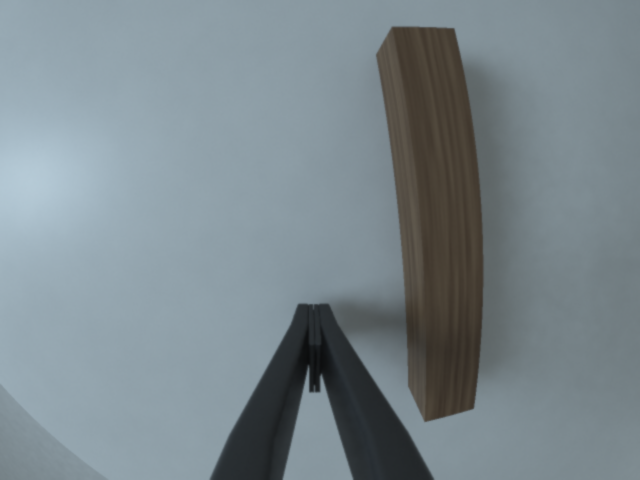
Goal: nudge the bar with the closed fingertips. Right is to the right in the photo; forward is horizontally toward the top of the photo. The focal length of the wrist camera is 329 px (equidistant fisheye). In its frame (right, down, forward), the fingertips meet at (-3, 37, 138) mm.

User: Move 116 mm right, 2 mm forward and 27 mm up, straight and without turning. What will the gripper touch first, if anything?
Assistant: The bar
